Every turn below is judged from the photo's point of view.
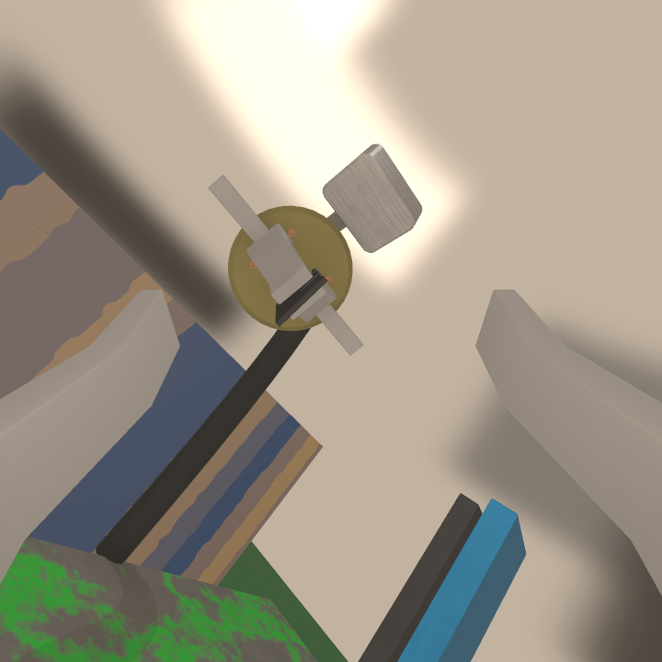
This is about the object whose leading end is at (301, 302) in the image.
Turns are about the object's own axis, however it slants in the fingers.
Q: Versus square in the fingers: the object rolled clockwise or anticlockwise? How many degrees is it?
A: 4° anticlockwise
